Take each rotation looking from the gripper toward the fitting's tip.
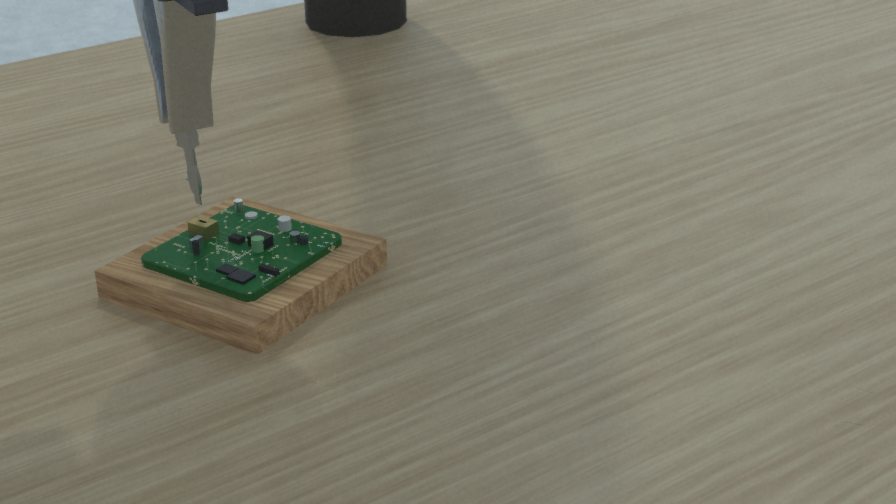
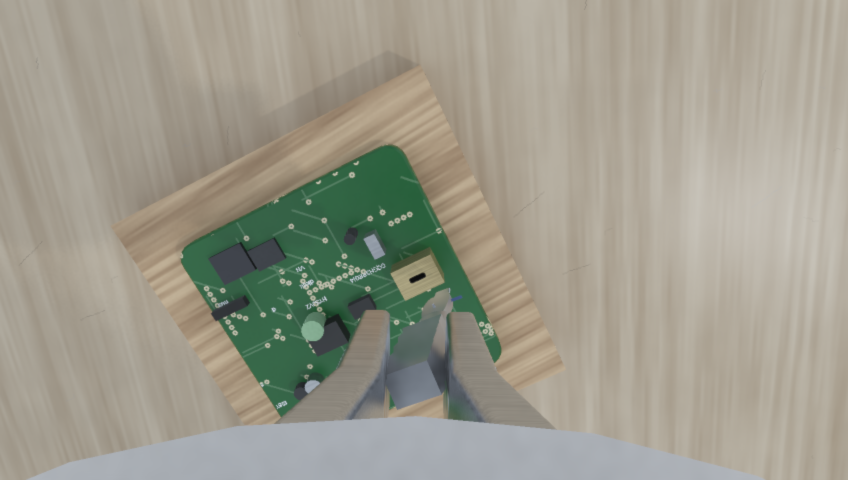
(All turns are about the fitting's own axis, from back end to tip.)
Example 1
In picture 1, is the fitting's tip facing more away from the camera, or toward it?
away

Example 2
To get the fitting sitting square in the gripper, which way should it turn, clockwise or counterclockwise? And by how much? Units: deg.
24° clockwise
